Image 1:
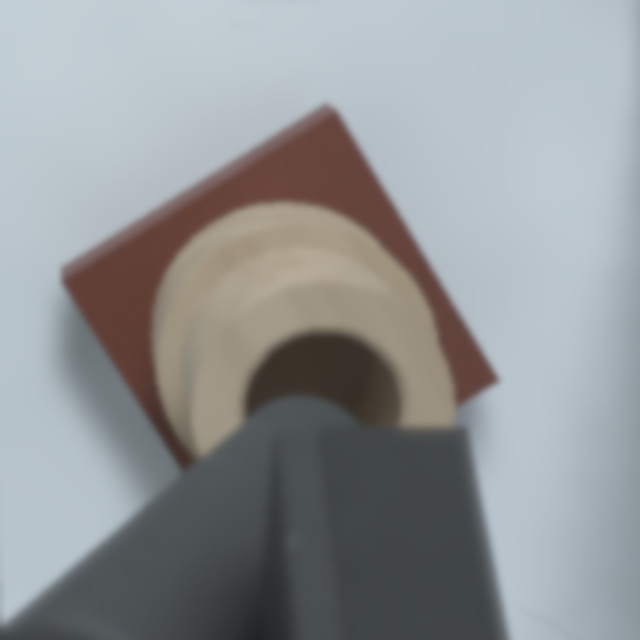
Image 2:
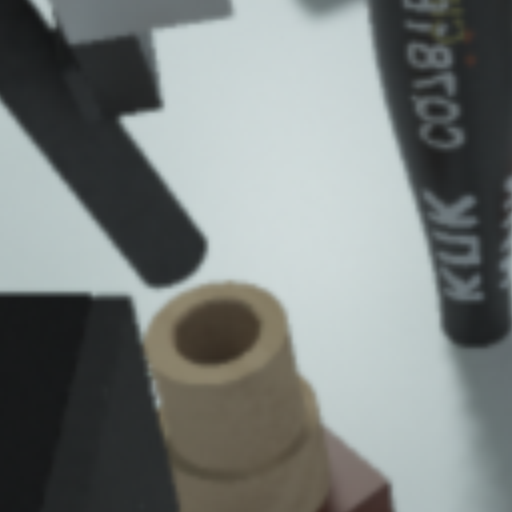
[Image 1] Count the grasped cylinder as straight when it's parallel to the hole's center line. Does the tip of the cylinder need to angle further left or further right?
Further left
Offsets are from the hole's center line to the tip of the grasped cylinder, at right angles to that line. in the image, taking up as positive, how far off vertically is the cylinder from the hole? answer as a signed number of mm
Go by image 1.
-1 mm
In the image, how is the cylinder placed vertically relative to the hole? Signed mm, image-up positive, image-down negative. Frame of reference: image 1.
-1 mm
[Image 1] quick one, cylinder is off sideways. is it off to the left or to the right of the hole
to the left
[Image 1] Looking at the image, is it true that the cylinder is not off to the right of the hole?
Yes
